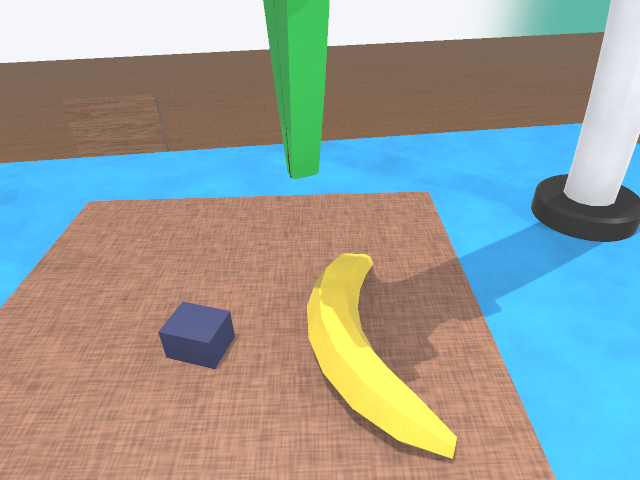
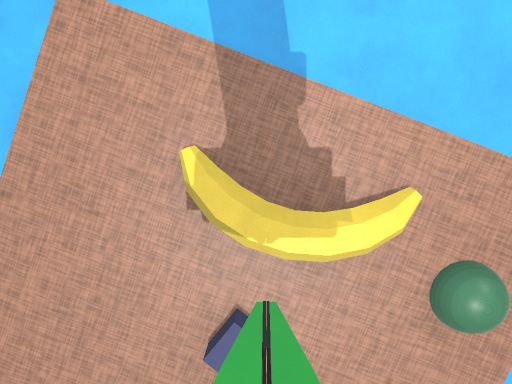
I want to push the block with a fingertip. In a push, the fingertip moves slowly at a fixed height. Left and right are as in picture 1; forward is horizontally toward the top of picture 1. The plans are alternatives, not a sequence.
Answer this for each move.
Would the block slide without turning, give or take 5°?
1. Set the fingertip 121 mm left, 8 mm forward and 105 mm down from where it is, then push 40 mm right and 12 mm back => Yes.
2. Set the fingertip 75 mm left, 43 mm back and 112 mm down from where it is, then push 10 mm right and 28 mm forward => No.
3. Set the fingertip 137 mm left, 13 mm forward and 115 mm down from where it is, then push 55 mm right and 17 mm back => Yes.
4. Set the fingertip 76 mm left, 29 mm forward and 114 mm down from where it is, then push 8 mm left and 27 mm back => No.
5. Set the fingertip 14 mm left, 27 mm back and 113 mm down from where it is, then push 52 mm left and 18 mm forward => Yes.
